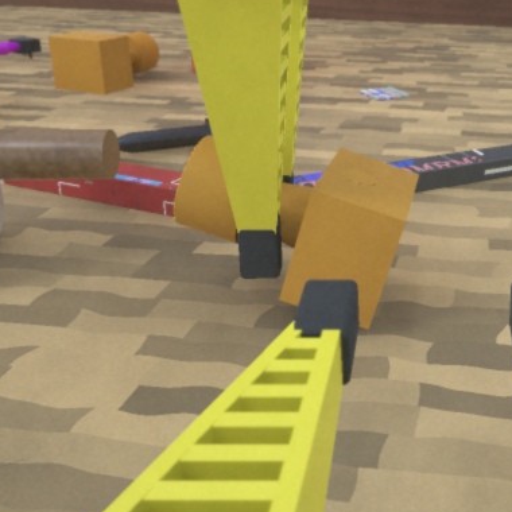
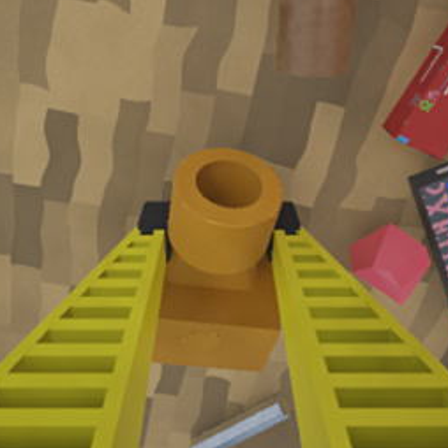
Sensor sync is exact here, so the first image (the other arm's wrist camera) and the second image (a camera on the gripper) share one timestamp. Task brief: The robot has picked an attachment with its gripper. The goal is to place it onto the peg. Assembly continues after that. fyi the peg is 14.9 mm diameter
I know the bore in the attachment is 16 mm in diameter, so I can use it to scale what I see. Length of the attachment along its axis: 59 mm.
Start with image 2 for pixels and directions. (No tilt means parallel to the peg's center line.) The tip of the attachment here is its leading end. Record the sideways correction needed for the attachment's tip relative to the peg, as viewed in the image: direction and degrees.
Left, 10°
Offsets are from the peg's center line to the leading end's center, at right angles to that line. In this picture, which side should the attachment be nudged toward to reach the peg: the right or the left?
It should be nudged toward the right.
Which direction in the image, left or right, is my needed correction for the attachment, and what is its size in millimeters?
Right, 17 mm
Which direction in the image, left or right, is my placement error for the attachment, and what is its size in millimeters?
Left, 17 mm
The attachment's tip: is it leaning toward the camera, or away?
toward
